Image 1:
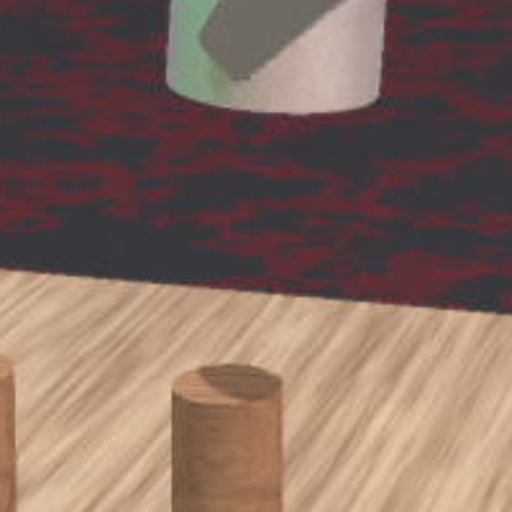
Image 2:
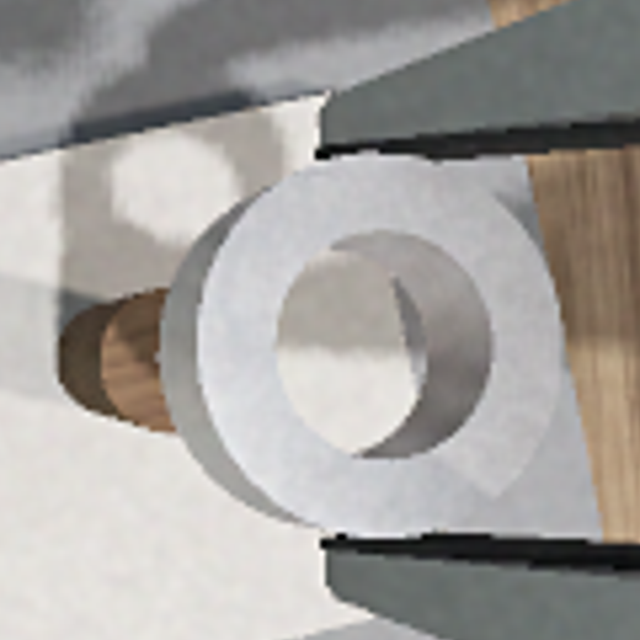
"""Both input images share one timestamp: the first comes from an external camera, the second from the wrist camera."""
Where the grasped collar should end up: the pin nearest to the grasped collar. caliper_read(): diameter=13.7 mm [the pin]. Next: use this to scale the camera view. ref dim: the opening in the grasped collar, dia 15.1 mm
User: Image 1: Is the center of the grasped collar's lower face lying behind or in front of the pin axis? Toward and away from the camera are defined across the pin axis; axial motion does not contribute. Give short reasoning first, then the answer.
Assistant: Leading end at (272, 88), pin at (227, 383)
Gap along the axis ≈ 37.8 mm
Pushed straight on, it lands at (272, 388)
Its miss has a component of 4.9 px toward the viewer
Scale that way ≈ 3.0 px/mm
Offset = 4.9 / 3.0 = 1.6 mm
Answer: In front
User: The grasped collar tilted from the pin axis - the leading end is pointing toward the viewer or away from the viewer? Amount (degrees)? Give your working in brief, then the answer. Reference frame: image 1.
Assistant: If it were straight, the grasped collar would be seen about 76° from end-on
It's seen about 77° from end-on
Its tail end leans 77 - 76 = 1° away from the viewer, so its leading end points toward the viewer
Answer: Toward, 1 degree
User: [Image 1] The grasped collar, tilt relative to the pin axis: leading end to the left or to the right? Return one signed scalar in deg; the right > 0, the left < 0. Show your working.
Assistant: Leading end at (272, 88)
10 mm back along its center line: (278, 6)
If it were straight, that would be at (273, 6)
The difference has a component of 5.4 px to the right
At about 8.44 px/mm, that's 5.4 / 8.44 = 0.6 mm
Its tail end leans asin(0.6 / 10) = 3° that way, so its leading end points to the left
Answer: -3
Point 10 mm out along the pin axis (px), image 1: (227, 306)
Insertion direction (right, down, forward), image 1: [-0.01, 0.98, 0.18]
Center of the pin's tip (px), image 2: (173, 360)
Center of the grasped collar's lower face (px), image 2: (329, 352)
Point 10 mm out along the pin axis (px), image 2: (190, 361)
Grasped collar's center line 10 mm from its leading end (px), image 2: (372, 346)
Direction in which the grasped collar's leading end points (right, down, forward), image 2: [-0.16, 0.00, 0.99]
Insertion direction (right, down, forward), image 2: [-0.11, -0.04, 0.99]
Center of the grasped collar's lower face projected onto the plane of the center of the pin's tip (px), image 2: (233, 352)
